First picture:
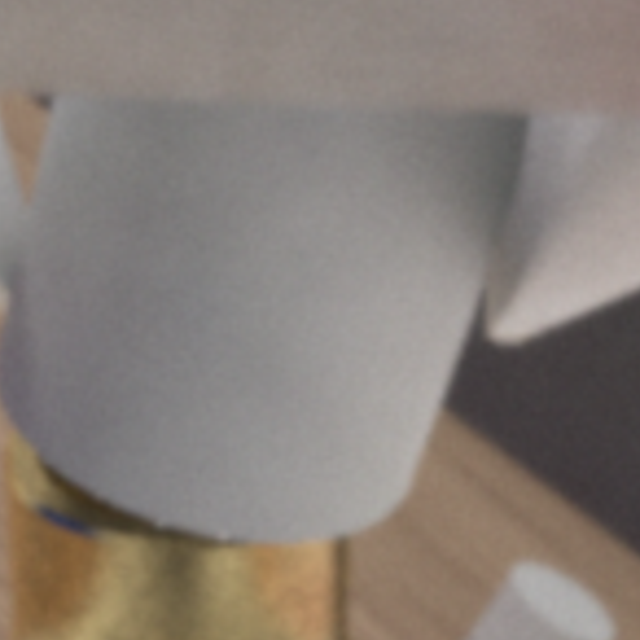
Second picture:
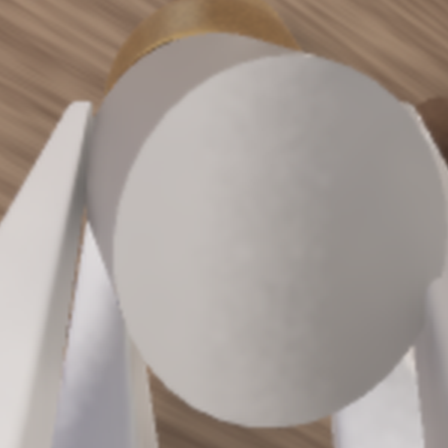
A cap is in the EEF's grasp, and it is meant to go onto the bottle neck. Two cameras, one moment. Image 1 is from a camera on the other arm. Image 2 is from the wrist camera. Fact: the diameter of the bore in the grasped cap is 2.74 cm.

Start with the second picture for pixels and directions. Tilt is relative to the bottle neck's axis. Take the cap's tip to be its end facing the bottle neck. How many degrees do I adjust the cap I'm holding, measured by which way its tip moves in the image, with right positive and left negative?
14°

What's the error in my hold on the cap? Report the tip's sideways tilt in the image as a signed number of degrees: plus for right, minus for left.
-14°

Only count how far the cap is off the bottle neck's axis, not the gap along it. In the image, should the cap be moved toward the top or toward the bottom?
Top

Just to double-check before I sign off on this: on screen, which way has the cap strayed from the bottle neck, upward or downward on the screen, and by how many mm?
Downward, 1.7 mm
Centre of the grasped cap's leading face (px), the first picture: [203, 409]
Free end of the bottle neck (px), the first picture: [179, 442]
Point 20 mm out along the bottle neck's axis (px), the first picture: [179, 193]
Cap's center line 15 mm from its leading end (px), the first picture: [257, 226]
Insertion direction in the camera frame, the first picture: [0.00, 0.94, 0.35]
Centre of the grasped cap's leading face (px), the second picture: [213, 166]
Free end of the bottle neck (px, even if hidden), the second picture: [198, 146]
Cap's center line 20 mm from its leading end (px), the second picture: [256, 206]
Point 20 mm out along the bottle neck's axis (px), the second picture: [189, 181]
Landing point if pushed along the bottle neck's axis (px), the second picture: [214, 160]
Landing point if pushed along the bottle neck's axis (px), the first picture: [202, 456]

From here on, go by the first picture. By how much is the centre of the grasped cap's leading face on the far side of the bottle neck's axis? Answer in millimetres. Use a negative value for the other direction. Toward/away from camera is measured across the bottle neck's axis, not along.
-1.9

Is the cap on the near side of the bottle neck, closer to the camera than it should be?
Yes
